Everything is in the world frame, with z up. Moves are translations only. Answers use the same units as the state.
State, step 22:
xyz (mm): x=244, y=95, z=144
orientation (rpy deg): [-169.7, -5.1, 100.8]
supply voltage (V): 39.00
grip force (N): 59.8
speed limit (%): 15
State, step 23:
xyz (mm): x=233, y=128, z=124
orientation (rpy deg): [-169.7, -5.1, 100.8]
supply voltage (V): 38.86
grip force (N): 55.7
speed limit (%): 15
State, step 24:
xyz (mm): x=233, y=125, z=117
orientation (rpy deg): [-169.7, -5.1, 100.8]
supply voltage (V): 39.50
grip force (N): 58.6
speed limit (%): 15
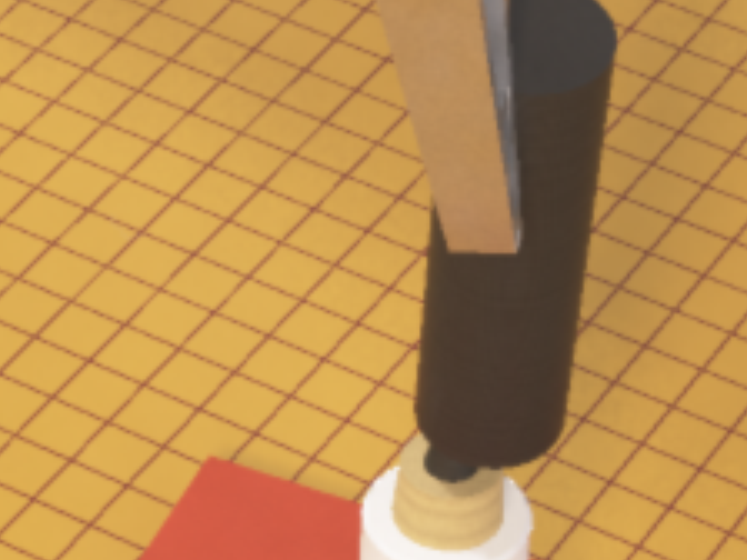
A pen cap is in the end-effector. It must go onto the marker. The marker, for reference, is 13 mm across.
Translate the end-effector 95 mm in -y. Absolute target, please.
x=233, y=30, z=117

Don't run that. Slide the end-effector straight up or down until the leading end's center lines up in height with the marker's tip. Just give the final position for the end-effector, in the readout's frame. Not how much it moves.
x=233, y=125, z=115
